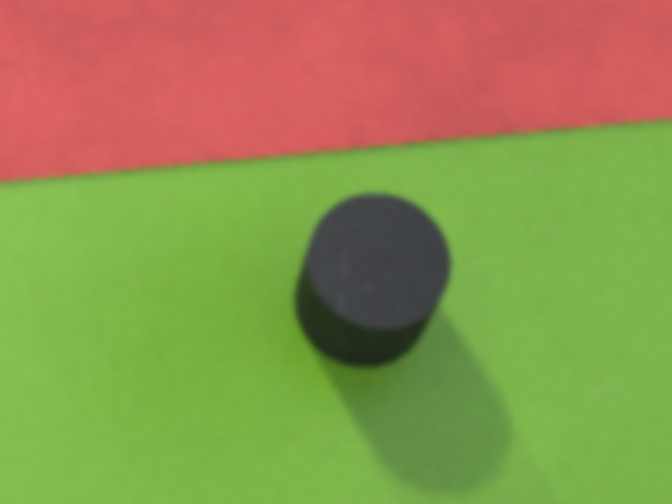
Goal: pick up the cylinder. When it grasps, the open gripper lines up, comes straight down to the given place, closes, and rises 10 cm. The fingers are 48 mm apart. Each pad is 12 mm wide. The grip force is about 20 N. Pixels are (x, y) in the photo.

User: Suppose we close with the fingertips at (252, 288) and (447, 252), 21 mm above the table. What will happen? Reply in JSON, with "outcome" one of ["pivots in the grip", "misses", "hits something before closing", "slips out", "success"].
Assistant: {"outcome": "success"}
